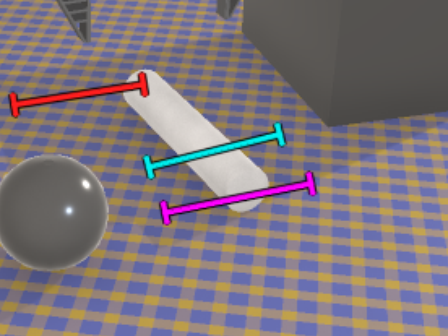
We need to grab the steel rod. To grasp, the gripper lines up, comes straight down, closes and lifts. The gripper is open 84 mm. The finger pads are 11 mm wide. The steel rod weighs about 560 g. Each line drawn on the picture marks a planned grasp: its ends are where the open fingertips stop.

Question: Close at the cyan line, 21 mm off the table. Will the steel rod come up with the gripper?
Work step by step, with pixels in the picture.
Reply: Open fingertips: (148, 167) and (279, 134)
Way in: clear.
The fingers overlap it by 5 mm from their tips.
They meet a corner or a slope.
That's too steep for friction to hold.
Answer: No.
